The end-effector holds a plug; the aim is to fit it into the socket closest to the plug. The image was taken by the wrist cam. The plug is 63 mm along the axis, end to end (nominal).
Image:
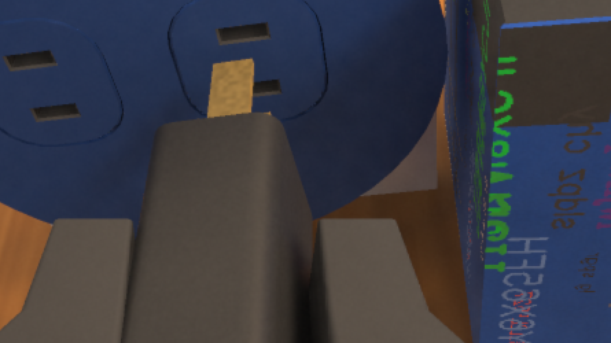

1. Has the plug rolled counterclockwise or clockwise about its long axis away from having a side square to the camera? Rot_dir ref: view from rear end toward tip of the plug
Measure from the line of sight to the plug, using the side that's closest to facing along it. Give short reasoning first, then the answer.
Across its tip, its midline runs from (225, 92) to (262, 87)
Square to the camera, that would run from (224, 88) to (262, 91)
So it's rolled about 17° counterclockwise
=> counterclockwise

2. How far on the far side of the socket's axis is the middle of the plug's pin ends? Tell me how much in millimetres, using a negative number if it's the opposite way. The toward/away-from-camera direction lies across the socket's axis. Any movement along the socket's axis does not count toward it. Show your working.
Tip at (243, 90), socket at (249, 62)
Gap along the axis ≈ 3.2 mm
Pushed straight in, it lands at (243, 76)
Its miss has a component of 13.6 px farther from the camera
Scale that way ≈ 4.35 px/mm
Offset = 13.6 / 4.35 = 3.1 mm
=> 3.1

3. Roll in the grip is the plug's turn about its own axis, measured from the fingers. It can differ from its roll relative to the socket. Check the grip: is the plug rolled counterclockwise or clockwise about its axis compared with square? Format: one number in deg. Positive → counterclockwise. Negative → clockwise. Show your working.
Across its tip, its midline runs from (225, 92) to (262, 87)
Square in the fingers, that would run from (224, 89) to (263, 91)
So it's rolled about 15° counterclockwise
=> 15

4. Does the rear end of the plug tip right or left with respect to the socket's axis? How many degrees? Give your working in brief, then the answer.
Tip at (243, 90)
30 mm back along its center line: (231, 247)
If it were straight, that would be at (242, 246)
The difference has a component of 11.4 px left
At about 7.28 px/mm, that's 11.4 / 7.28 = 1.6 mm
Its rear end leans asin(1.6 / 30) = 3° that way, so its tip points right
=> 3° left

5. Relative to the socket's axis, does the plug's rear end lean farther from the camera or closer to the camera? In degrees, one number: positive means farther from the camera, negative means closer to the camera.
1

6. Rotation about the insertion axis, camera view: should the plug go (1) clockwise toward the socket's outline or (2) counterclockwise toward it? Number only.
1
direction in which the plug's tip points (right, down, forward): [0.07, -0.72, 0.69]
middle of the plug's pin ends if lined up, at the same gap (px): (249, 76)
